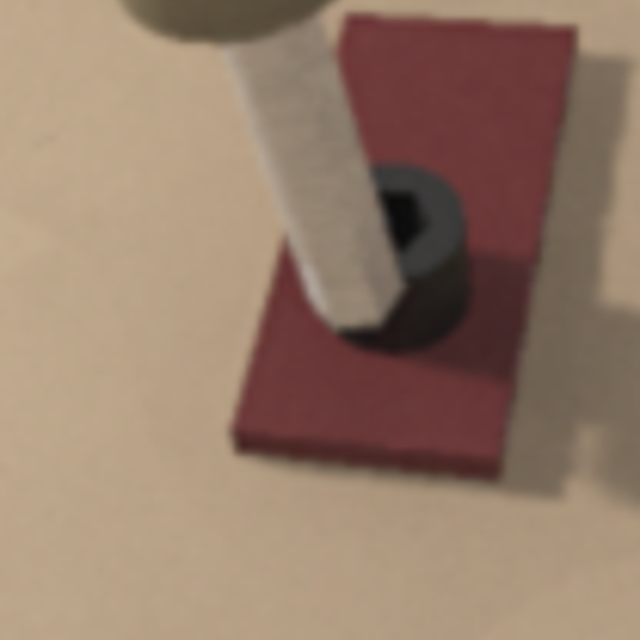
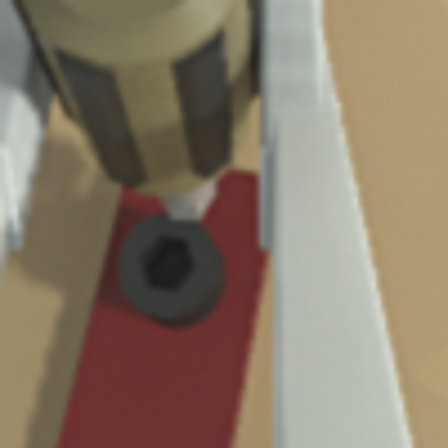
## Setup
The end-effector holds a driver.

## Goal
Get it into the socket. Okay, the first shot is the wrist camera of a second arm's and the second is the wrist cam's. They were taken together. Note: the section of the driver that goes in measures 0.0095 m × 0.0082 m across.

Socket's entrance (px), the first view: (386, 220)
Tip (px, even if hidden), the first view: (357, 297)
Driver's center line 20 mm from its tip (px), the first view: (315, 166)
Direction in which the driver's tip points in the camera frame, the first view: [0.25, 0.66, 0.71]
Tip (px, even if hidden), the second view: (186, 194)
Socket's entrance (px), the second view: (167, 263)
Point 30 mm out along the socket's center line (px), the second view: (130, 222)
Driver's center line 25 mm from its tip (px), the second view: (177, 154)
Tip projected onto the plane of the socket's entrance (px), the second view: (187, 195)
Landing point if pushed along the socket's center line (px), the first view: (358, 302)

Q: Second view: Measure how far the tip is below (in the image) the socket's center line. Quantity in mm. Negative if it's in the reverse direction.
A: -11.0

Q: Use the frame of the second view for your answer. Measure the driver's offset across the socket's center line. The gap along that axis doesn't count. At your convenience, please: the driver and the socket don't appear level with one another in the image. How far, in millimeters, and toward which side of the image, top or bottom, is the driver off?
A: Toward the top, 11.0 mm

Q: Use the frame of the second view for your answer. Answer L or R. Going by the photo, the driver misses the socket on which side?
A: R

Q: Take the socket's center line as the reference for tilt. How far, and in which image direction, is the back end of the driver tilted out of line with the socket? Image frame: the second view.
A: 6° to the right

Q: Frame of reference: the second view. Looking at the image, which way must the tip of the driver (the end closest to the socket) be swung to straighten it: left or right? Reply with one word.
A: right

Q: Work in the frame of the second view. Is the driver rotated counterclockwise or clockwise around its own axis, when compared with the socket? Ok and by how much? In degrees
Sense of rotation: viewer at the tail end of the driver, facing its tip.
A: 11 degrees counterclockwise

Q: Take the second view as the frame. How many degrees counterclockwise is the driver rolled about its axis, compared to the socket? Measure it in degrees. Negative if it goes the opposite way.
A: 11
